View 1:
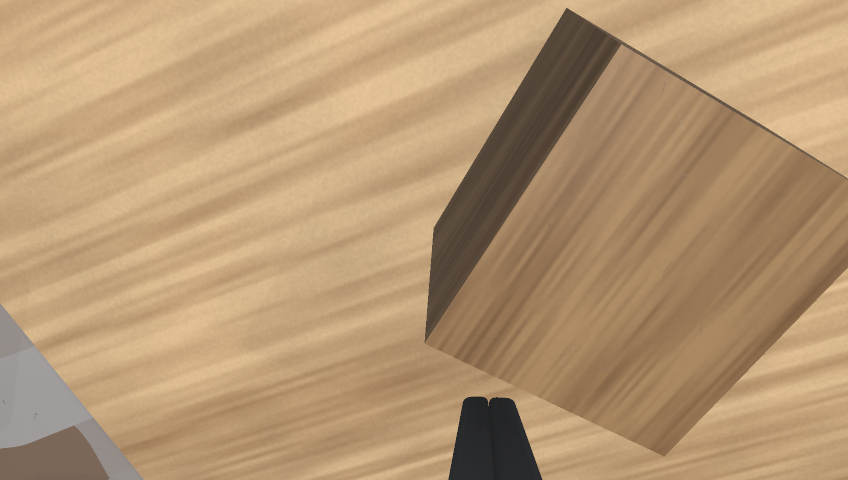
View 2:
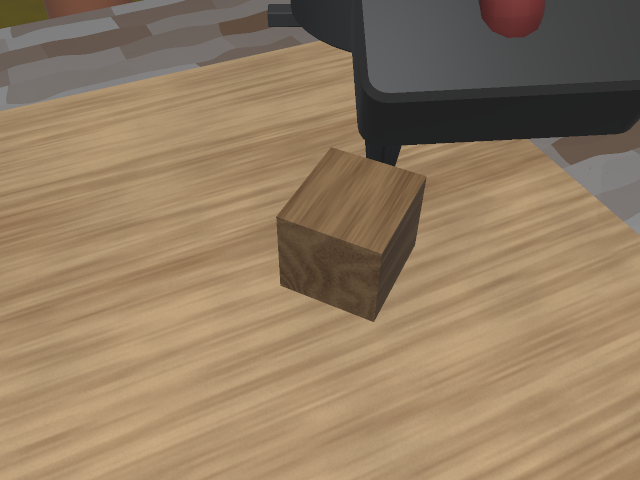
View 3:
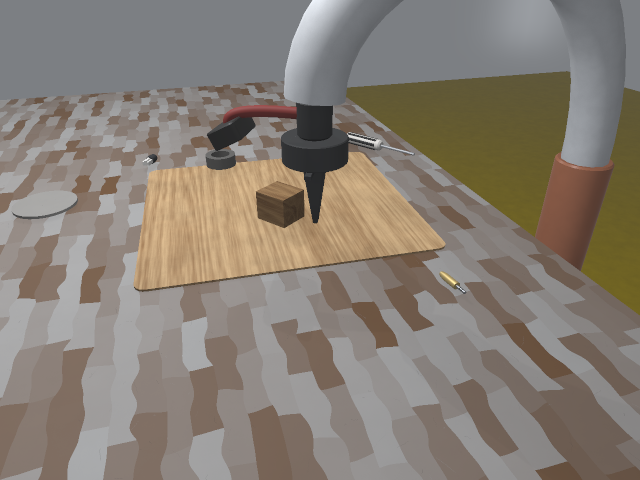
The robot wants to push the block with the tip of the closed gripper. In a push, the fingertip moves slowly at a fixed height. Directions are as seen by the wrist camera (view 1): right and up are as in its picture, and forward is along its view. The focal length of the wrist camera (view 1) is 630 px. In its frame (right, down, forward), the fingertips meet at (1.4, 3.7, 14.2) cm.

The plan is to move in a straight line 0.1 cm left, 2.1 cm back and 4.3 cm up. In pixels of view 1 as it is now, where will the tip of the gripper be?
(496, 207)

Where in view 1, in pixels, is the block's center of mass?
(613, 221)

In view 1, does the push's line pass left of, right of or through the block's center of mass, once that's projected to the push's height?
Left of it

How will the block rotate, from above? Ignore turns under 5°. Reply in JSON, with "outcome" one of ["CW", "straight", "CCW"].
{"outcome": "CW"}
